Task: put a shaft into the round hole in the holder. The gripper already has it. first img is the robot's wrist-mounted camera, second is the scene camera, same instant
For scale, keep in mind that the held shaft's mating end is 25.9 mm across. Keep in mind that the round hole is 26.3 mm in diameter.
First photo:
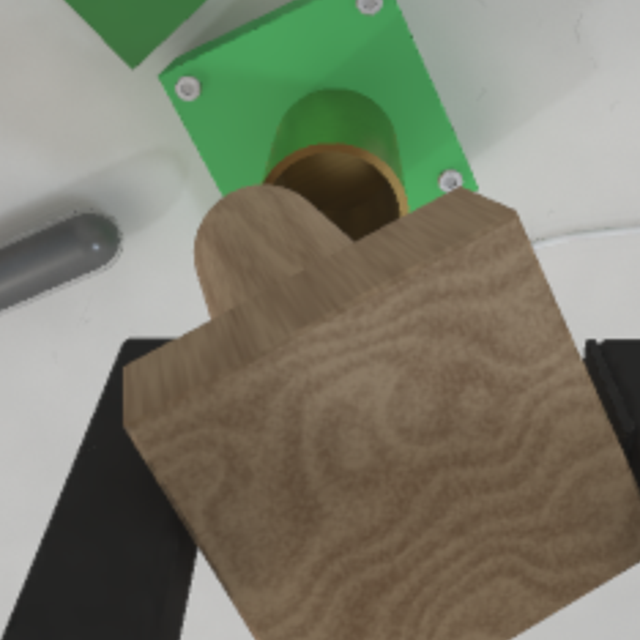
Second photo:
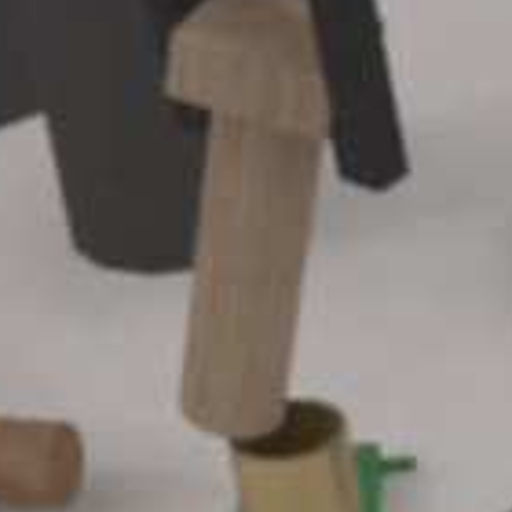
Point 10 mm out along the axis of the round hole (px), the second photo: (281, 394)
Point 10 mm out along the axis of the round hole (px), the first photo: (331, 235)
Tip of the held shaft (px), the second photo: (230, 412)
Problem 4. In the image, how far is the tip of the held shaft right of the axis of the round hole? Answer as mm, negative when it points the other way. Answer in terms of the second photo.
-12.9
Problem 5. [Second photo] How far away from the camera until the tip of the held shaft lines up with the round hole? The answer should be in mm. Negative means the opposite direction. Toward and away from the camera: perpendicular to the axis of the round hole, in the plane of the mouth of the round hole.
-6.8
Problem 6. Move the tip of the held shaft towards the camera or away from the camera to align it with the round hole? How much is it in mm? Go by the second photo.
Towards, 6.8 mm
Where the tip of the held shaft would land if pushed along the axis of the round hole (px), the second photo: (232, 423)
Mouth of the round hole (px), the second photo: (287, 429)
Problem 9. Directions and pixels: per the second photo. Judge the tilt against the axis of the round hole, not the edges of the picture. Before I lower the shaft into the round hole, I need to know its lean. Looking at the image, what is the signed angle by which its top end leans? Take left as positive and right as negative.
-15°
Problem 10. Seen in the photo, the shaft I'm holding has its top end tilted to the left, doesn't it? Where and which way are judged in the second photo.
No
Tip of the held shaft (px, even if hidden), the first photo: (261, 250)
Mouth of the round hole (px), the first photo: (332, 218)
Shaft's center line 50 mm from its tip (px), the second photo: (253, 239)
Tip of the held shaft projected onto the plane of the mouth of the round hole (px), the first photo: (262, 244)
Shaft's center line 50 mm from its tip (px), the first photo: (307, 321)
